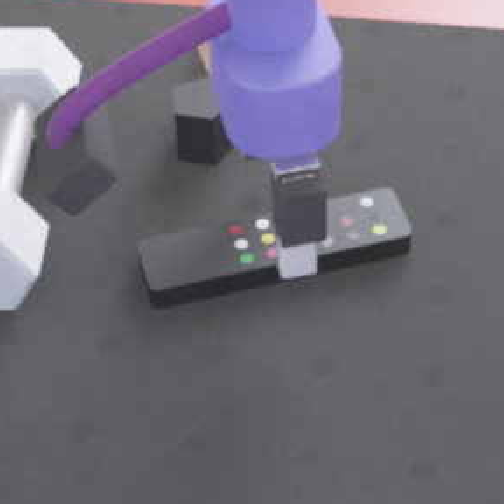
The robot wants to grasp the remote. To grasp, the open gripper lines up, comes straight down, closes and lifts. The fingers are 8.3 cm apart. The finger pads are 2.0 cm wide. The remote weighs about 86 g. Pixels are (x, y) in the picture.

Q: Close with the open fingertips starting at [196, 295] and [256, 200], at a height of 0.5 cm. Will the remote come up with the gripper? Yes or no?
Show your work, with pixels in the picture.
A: Way in: a finger hits the remote at [180, 278].
Answer: No
